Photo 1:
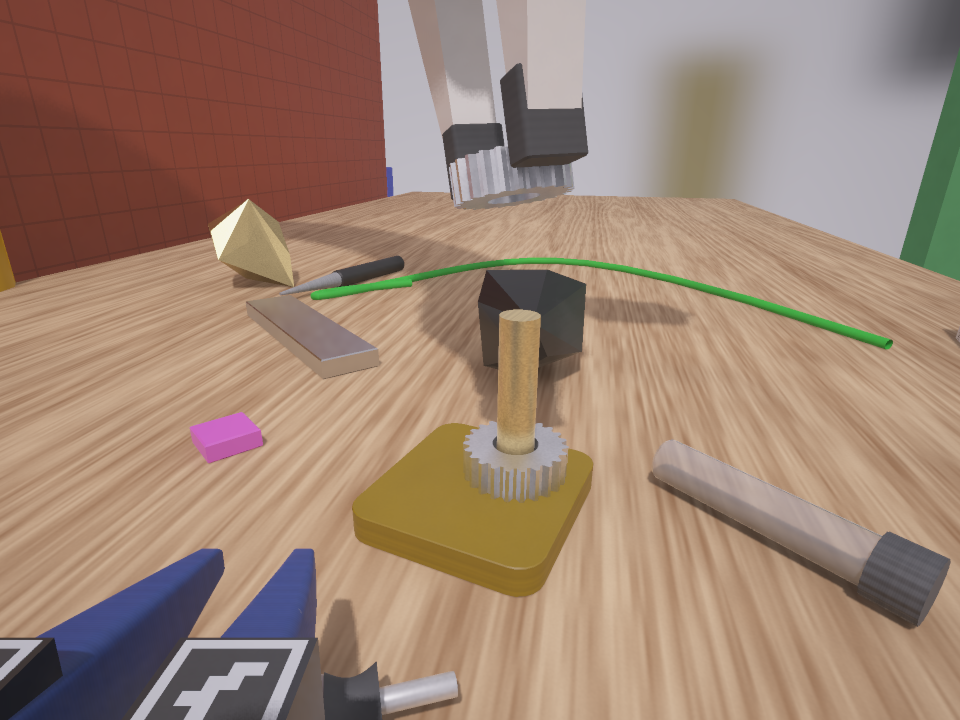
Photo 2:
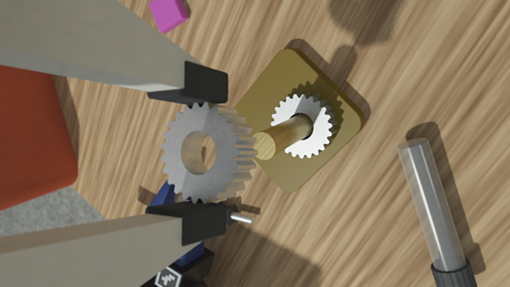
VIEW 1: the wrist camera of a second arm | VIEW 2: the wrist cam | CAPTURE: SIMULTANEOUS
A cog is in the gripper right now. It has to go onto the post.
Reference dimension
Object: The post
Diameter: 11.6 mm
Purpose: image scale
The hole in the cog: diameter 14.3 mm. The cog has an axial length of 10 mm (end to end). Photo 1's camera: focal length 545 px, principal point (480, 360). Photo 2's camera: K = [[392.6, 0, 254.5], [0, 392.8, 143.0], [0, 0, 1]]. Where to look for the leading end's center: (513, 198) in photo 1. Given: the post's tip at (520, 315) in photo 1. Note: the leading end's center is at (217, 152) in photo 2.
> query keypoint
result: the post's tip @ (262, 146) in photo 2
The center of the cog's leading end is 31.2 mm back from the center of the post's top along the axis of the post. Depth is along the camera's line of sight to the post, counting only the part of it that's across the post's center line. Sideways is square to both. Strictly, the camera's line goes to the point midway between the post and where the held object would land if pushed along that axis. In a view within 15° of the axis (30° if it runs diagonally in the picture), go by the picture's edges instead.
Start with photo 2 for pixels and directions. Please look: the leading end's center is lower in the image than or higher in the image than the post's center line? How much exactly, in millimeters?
higher, 5.0 mm
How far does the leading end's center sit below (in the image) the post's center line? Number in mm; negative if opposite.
-5.0
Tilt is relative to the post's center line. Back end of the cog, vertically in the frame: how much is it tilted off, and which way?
15°, up
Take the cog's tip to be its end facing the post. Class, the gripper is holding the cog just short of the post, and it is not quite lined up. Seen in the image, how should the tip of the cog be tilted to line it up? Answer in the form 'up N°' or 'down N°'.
up 15°
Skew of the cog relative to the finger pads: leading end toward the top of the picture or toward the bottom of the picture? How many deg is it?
0°
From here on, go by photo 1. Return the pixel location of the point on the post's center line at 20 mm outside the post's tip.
(522, 243)
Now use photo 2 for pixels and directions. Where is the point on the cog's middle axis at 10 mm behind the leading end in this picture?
(198, 152)
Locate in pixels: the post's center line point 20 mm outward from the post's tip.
(237, 159)
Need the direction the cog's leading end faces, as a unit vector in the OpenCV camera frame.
[0.53, 0.03, 0.85]
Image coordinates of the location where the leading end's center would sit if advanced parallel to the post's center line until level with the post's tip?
(260, 133)
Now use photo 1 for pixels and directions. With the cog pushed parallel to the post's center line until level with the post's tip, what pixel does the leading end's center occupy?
(510, 310)
